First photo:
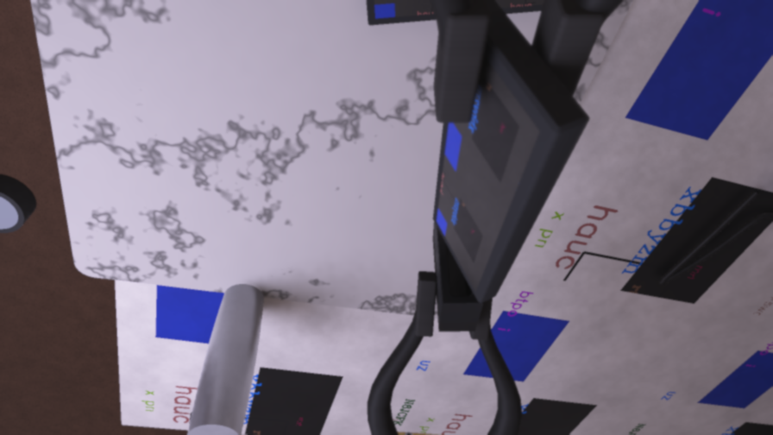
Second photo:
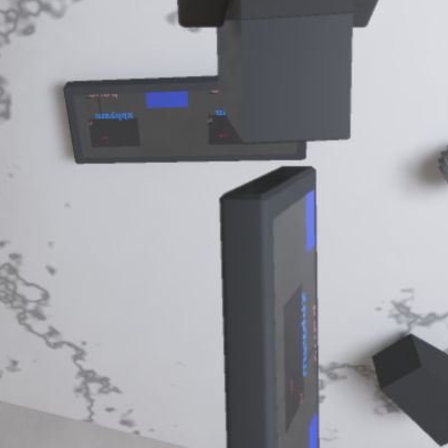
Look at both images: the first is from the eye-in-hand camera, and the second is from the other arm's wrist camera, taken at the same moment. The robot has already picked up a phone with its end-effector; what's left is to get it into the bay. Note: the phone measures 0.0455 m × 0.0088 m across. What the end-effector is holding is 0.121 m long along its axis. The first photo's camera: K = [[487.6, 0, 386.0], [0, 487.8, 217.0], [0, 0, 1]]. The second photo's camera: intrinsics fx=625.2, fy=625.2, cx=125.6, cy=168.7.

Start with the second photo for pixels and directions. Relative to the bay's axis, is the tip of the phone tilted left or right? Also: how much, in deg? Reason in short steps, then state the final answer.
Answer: Tip at [274, 177]
50 mm back along its center line: [278, 407]
If it were straight, that would be at [275, 393]
The difference has a component of 2.8 px right
At about 4.68 px/mm, that's 2.8 / 4.68 = 0.6 mm
Its rear end leans asin(0.6 / 50) = 1° that way, so its tip points left
Final answer: 1 degree left
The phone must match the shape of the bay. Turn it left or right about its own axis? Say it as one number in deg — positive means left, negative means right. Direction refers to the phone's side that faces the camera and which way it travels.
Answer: -24
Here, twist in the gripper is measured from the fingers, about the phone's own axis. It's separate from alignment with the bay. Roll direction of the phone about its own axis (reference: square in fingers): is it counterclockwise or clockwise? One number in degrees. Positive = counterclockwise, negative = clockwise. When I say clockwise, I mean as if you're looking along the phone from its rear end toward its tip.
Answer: 24
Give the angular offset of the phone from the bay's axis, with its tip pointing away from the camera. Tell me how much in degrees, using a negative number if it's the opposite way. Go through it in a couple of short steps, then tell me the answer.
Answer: Tip at [274, 177]
50 mm back along its center line: [278, 407]
If it were straight, that would be at [275, 393]
The difference has a component of 15.7 px towards the camera
At about 2.65 px/mm, that's 15.7 / 2.65 = 5.9 mm
Its rear end leans asin(5.9 / 50) = 7° that way, so its tip points away from the camera
Final answer: 7
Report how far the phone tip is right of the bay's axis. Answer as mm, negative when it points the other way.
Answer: 0.5
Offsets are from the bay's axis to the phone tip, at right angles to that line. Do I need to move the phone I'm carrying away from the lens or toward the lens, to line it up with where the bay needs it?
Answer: I need to move it away from the lens.
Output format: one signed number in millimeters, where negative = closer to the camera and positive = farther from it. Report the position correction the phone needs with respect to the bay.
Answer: 9.0
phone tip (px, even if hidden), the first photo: [463, 255]
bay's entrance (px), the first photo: [457, 250]
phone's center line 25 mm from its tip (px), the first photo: [469, 231]
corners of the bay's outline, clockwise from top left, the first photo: [444, 210], [463, 210], [472, 294], [451, 295]
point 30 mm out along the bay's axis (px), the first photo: [463, 215]
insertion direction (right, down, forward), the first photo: [0.04, 0.56, 0.83]
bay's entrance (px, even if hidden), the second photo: [271, 118]
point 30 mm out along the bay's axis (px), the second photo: [272, 249]
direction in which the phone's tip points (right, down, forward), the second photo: [-0.05, -0.99, -0.11]
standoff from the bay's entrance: 11.0 mm
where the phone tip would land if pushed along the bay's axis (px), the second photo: [273, 125]
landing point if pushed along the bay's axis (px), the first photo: [461, 267]
